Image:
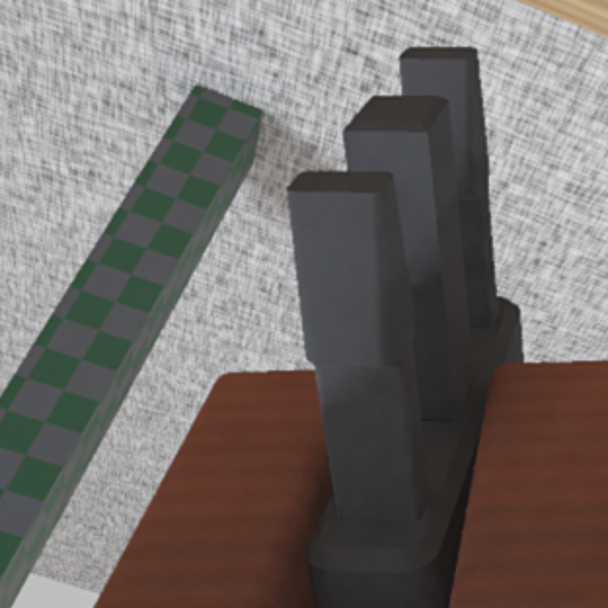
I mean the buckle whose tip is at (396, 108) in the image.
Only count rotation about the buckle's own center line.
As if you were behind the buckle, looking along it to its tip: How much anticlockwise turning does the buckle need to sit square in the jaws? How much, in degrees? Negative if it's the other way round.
-5
